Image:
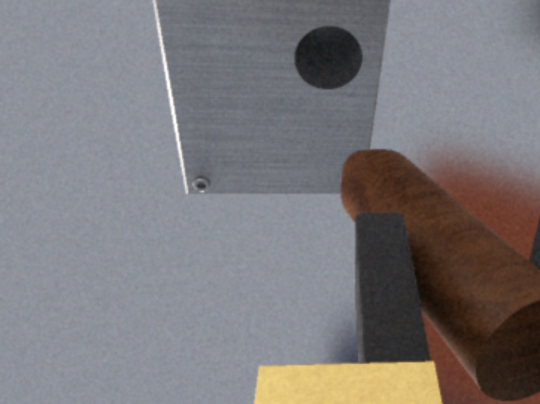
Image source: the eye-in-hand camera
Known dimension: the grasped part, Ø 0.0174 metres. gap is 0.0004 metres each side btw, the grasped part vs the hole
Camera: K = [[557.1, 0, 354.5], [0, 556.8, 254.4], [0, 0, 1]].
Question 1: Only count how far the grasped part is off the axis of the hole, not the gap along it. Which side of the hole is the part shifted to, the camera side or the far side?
The far side, 7.2 mm.

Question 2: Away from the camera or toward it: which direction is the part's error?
Away from the camera.

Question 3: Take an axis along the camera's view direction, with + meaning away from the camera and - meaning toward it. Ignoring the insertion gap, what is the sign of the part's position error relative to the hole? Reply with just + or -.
+

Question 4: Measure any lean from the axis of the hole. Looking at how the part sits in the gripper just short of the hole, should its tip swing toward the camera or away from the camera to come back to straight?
Its tip should swing 15° toward the camera.

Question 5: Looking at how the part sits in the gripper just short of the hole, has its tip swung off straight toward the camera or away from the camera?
Its tip has swung 15° away from the camera.

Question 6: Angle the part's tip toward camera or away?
toward

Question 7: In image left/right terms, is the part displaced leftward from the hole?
No

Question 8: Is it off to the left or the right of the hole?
right

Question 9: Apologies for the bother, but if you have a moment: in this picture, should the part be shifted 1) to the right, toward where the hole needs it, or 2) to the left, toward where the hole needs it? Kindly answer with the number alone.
2

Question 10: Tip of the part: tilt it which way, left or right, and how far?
16° to the right
